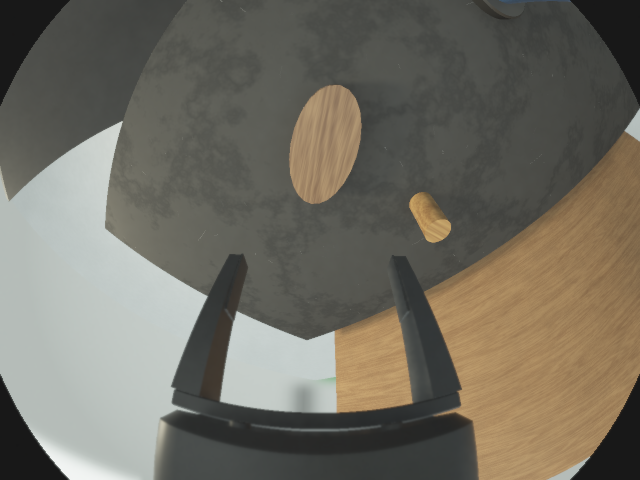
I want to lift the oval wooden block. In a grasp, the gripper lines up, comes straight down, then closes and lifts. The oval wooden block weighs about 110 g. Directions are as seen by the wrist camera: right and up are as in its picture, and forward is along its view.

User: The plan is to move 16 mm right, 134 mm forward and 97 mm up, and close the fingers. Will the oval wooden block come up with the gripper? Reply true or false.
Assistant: false

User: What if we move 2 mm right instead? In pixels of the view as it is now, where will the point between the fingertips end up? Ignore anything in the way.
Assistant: [321, 262]

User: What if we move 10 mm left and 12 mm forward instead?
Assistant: [298, 259]
